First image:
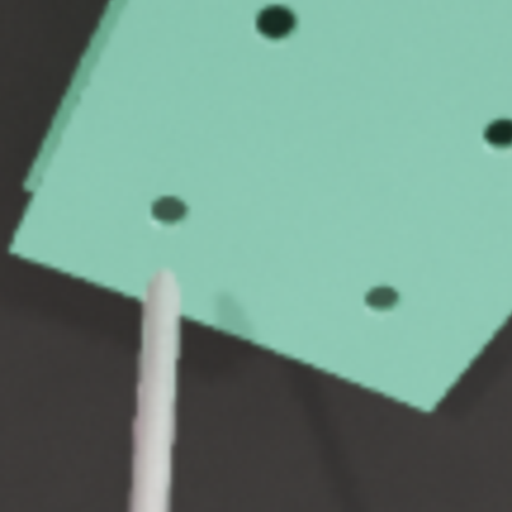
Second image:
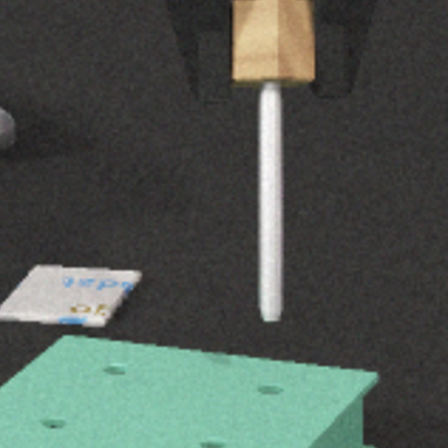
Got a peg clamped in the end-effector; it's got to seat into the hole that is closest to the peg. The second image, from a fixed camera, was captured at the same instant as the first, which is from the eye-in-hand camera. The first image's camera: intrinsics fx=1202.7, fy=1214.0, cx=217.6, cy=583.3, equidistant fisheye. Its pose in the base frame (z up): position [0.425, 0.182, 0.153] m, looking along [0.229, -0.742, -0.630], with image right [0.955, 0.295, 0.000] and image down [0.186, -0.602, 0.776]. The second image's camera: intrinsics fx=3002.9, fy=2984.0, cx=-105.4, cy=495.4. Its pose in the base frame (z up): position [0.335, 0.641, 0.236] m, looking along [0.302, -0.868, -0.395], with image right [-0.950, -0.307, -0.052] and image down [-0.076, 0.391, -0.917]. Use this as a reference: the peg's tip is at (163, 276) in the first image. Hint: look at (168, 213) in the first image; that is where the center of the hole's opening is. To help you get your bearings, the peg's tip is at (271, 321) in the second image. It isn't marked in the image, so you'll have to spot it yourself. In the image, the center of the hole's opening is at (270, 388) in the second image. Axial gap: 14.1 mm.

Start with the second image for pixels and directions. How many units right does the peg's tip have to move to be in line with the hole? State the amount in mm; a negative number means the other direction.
-0.1
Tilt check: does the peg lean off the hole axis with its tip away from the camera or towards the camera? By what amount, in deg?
Towards, 22 degrees
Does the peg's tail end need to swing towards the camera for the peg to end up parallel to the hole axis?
Yes
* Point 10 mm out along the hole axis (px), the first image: (166, 256)
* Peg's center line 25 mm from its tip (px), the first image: (152, 462)
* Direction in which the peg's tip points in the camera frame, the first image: [0.04, -0.96, 0.29]
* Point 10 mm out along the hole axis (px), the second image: (270, 341)
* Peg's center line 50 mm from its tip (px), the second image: (270, 67)
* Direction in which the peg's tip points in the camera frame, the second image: [0.01, 1.00, 0.02]
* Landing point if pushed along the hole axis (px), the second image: (271, 388)
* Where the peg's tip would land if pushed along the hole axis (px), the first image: (167, 213)
